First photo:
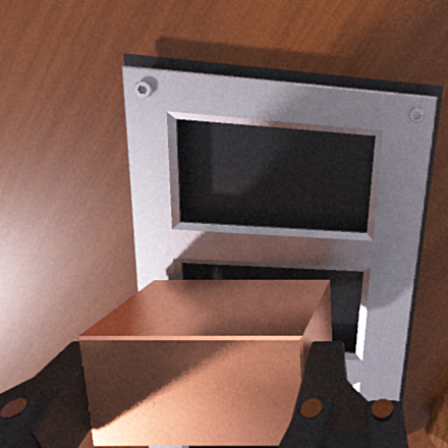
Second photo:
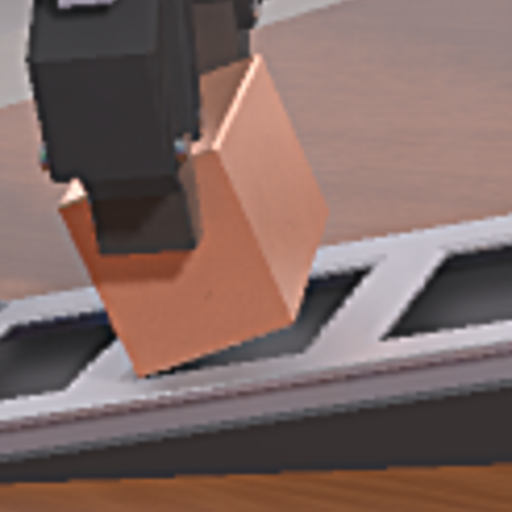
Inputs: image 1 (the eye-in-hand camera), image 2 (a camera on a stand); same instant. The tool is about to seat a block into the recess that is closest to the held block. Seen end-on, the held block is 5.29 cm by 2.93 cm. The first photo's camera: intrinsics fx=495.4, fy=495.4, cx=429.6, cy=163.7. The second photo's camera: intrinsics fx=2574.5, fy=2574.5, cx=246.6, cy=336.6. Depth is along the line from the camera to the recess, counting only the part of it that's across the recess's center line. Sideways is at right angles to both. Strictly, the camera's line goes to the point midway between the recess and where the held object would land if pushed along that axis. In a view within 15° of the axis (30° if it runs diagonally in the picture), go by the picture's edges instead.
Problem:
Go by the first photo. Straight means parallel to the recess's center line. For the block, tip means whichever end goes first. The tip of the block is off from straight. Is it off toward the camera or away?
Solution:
away
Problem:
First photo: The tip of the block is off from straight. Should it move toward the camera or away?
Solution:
toward
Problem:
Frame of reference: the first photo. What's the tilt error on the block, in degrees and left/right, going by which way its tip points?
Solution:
9° right
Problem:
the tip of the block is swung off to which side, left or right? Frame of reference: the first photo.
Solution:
right
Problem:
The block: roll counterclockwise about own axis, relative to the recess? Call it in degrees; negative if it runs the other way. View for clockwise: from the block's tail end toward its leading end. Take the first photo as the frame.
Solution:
6
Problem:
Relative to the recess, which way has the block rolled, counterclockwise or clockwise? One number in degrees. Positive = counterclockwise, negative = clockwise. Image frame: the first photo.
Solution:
6
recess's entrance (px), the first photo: (273, 312)
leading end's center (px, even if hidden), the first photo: (245, 324)
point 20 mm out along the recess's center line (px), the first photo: (259, 354)
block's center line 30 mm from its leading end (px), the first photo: (201, 384)
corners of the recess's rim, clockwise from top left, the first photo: (180, 264), (363, 272), (356, 355), (183, 350)
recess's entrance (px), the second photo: (257, 315)
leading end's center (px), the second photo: (239, 293)
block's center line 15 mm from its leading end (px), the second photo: (205, 219)
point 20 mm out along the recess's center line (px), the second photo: (230, 211)
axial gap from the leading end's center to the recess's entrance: 6 mm
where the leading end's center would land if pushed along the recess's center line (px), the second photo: (247, 327)
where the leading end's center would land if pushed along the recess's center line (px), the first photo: (250, 311)
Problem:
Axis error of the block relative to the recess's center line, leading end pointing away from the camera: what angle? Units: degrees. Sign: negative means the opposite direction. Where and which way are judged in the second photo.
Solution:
4
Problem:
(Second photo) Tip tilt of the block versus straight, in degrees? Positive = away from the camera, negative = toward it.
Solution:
+4°
